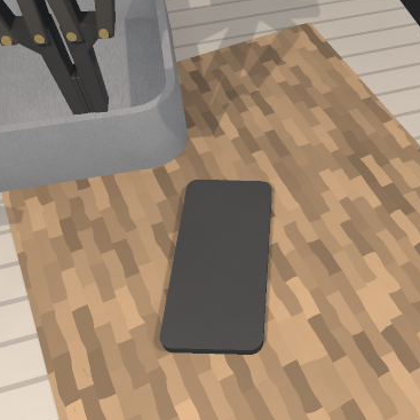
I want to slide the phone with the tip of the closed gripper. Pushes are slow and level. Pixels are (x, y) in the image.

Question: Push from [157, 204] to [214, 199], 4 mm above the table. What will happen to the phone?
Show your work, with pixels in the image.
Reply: In the image, it goes mostly right.
The center of mass is at [221, 258].
The push's line passes above the center of mass.
Pushing right, above the center of mass, turns it clockwise.
Answer: It slides, and turns clockwise by about 20° (seen from above).
